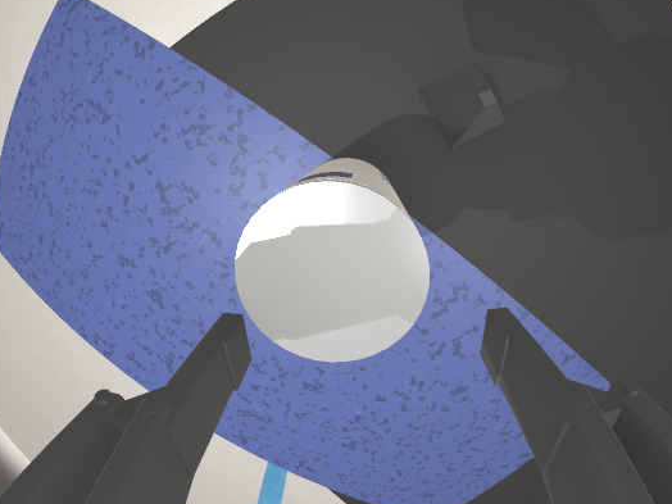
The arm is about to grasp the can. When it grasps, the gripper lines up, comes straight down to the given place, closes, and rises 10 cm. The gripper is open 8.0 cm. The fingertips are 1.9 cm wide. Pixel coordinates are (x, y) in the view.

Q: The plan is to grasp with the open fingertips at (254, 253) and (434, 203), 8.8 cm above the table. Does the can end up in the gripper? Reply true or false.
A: true
